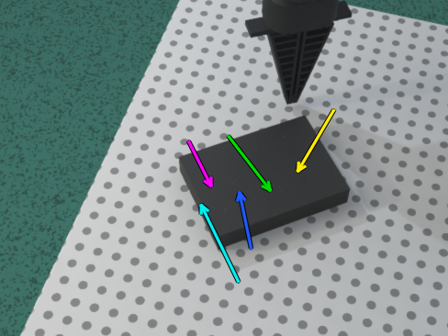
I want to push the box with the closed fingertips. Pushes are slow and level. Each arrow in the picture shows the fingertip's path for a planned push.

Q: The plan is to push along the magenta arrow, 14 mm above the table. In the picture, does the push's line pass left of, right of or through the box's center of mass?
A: Left of it

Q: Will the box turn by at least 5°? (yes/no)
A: yes
